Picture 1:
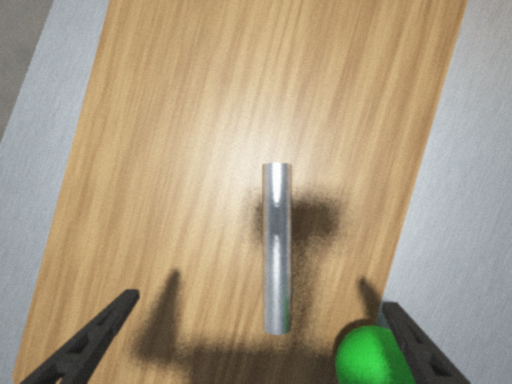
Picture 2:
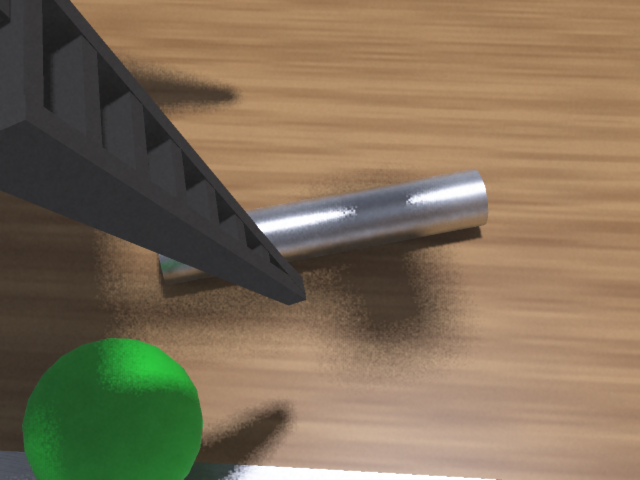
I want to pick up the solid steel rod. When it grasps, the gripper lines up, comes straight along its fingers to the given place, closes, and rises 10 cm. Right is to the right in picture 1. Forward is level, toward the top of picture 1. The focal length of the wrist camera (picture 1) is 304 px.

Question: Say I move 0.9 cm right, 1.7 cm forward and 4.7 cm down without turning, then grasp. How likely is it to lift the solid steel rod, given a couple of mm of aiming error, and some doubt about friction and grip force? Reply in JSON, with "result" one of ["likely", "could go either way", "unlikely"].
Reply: {"result": "could go either way"}

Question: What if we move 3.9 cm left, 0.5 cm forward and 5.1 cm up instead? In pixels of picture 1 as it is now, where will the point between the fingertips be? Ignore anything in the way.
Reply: [91, 349]

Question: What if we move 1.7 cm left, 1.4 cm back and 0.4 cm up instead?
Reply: [214, 336]

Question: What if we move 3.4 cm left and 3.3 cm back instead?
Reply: [176, 377]

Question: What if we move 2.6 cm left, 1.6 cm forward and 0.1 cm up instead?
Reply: [195, 261]

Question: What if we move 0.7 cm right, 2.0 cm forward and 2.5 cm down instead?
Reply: [274, 241]
